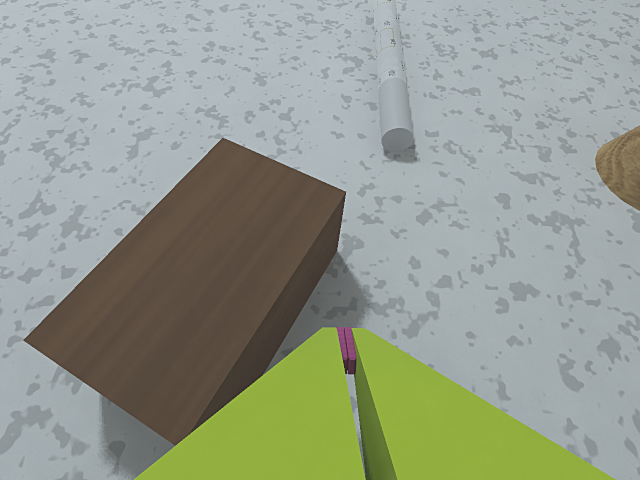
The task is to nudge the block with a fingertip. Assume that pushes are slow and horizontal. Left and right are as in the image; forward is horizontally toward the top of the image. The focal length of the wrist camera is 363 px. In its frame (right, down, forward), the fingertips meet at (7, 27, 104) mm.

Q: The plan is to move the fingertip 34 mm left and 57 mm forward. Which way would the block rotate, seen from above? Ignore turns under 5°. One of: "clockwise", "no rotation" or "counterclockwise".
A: counterclockwise
